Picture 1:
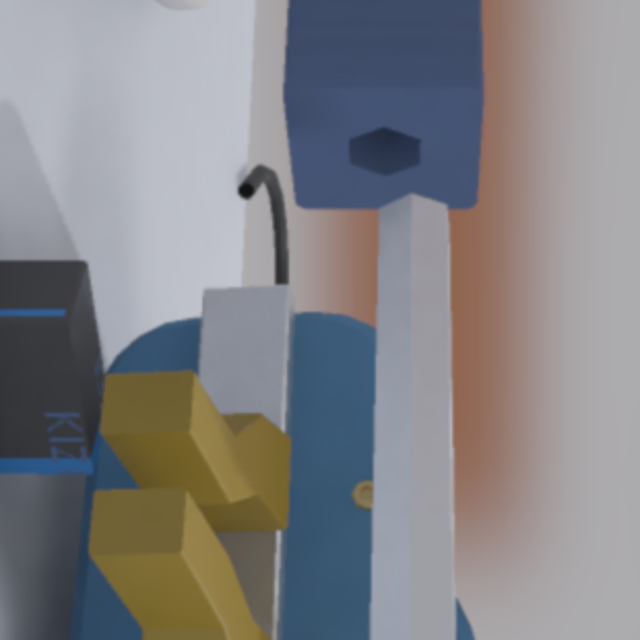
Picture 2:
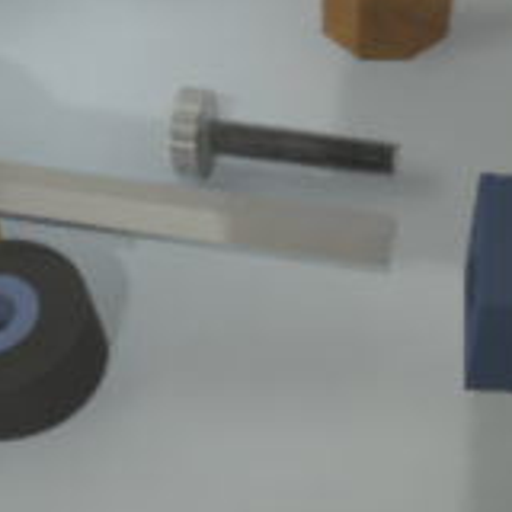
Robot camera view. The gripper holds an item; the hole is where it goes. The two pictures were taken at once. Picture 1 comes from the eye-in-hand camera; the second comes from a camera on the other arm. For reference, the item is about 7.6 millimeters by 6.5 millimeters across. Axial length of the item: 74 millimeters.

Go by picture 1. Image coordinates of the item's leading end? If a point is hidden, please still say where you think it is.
(414, 219)
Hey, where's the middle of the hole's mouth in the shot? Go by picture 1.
(384, 152)
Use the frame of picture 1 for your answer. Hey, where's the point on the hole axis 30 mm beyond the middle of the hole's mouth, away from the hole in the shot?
(381, 413)
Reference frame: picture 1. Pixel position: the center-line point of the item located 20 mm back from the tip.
(414, 387)
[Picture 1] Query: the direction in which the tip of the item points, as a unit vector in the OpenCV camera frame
[0.00, -0.80, 0.60]
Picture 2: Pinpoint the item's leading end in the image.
(391, 245)
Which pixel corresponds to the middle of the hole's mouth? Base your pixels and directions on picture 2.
(471, 284)
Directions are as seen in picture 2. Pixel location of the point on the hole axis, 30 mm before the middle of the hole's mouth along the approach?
(238, 274)
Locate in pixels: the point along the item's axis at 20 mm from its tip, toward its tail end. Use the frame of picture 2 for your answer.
(238, 224)
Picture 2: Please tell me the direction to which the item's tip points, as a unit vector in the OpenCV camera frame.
[0.98, 0.16, -0.09]
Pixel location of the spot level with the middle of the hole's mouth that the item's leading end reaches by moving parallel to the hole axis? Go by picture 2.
(474, 249)
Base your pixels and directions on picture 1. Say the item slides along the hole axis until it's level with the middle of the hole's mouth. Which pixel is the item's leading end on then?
(414, 133)
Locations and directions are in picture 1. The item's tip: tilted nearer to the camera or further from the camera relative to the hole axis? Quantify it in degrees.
7.3° further
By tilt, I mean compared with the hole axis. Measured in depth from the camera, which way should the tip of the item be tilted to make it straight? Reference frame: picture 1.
Toward the camera
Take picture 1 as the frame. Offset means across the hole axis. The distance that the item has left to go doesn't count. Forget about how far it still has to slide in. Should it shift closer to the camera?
No
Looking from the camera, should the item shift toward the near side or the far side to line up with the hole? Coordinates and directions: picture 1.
Far side
